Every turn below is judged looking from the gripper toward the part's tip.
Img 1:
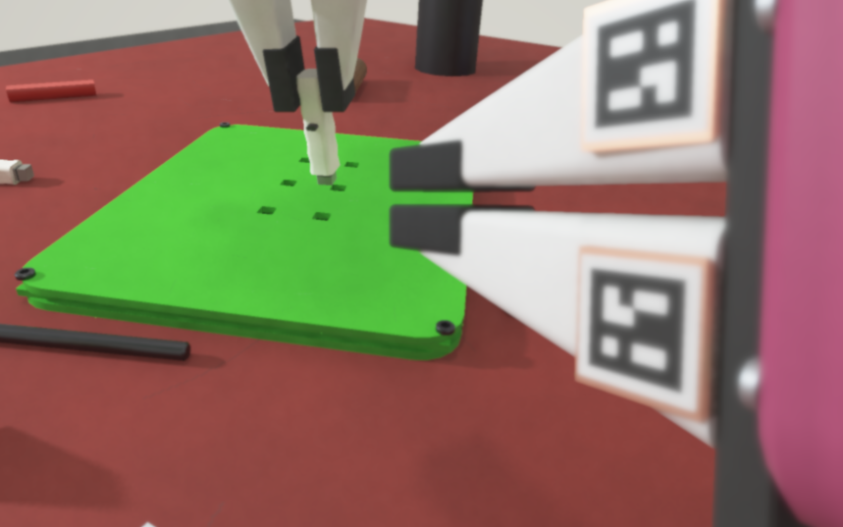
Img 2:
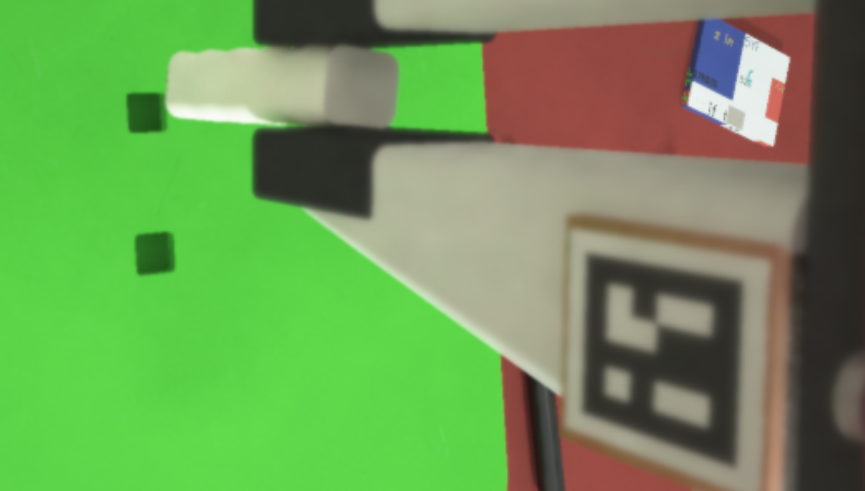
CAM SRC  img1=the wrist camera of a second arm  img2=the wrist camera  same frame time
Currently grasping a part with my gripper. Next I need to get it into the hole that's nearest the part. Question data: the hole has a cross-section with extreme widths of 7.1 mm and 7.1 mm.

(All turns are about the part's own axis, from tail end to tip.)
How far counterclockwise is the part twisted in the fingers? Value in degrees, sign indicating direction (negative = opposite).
-6
